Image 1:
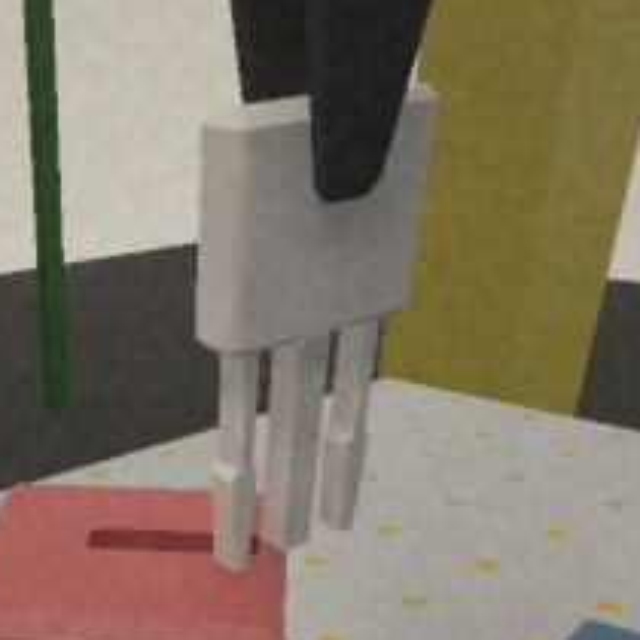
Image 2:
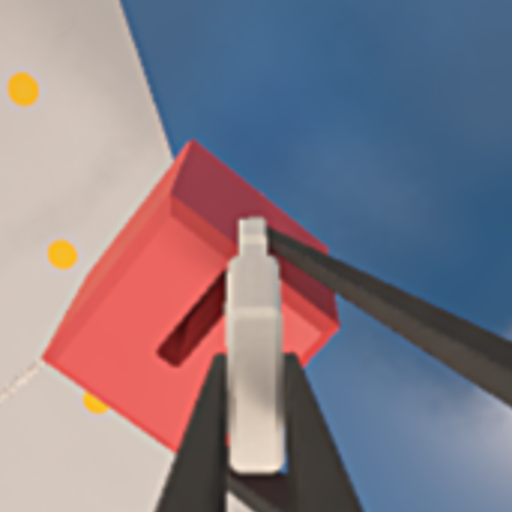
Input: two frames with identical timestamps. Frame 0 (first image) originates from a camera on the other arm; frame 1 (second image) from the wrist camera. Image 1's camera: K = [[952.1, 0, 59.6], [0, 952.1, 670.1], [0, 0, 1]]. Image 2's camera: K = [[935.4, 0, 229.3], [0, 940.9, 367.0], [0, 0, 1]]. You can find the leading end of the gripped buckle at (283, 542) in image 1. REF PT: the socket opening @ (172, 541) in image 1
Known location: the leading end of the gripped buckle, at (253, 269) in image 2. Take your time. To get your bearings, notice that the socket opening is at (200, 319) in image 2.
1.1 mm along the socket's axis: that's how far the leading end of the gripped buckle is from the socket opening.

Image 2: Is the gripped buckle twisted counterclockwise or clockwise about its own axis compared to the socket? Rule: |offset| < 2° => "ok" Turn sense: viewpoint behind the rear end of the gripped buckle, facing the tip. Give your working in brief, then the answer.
Across its tip, its midline runs from (241, 269) to (265, 269)
Matched to the socket, that would run from (243, 262) to (262, 276)
So it's rolled about 40° counterclockwise
Final answer: counterclockwise

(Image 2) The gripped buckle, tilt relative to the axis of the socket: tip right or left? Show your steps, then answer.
Tip at (253, 269)
30 mm back along its center line: (254, 339)
If it were straight, that would be at (248, 334)
The difference has a component of 6.3 px right
At about 6.63 px/mm, that's 6.3 / 6.63 = 1.0 mm
Its rear end leans asin(1.0 / 30) = 2° that way, so its tip points left
Final answer: left

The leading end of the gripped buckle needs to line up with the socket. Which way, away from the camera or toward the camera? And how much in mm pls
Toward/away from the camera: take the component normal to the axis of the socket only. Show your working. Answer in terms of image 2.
Image 2: tip at (253, 269), socket at (200, 319)
Image 1: tip at (283, 542), socket at (172, 541)
Let g be the gap along the axis, d the offset away from image 2's camera, and s the offset to the right in image 2
s ≈ 8.3 mm
In image 2 it looks -10.7 mm out along the axis: 0.38 g + 0.92 d - 0.06 s = -10.7
In image 1 it looks -0.2 mm out along the axis: 0.89 g - 0.2 d - 0.42 s = -0.2
Solving: g = 1.1 mm, d = -11.5 mm
Final answer: away, 11.5 mm

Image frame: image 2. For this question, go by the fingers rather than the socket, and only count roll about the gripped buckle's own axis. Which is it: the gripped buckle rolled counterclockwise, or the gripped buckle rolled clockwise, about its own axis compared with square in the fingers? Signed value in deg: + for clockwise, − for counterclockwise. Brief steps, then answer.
Across its tip, its midline runs from (241, 269) to (265, 269)
Square in the fingers, that would run from (241, 269) to (265, 269)
So it's rolled about 0°
Final answer: 0

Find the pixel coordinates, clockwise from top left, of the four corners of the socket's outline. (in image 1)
(92, 527), (259, 534), (257, 555), (84, 547)

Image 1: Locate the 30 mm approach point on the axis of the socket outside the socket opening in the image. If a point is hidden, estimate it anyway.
(175, 302)

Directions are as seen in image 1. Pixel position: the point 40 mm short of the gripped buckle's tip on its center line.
(314, 193)

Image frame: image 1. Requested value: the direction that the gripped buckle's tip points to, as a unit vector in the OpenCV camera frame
[0.07, 0.79, 0.60]

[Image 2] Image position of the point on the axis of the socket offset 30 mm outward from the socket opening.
(186, 391)

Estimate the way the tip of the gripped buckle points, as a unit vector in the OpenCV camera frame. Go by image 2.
[0.02, -0.44, 0.90]

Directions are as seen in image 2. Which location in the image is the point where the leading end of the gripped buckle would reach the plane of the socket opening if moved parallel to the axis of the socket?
(253, 267)

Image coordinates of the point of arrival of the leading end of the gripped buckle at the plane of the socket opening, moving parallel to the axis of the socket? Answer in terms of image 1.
(283, 550)

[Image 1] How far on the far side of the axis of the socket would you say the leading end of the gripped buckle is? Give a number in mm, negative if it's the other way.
-1.7
